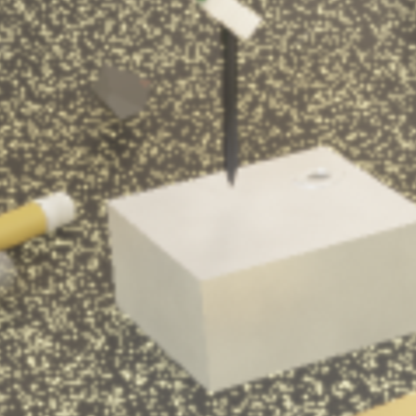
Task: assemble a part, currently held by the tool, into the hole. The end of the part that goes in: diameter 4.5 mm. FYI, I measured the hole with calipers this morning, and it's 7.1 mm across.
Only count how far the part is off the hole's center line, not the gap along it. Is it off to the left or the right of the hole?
left
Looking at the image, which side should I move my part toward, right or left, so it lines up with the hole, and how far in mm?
Right, 24.4 mm
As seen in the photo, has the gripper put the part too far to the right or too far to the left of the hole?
It has put it too far to the left.
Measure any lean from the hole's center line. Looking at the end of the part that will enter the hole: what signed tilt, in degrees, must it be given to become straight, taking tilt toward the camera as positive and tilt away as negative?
-10.1°
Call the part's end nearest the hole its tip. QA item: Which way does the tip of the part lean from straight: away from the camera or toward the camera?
The tip leans 10.1° toward the camera.
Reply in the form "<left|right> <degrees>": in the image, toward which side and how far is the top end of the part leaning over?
right 3.4
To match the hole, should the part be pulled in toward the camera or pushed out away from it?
Pushed out
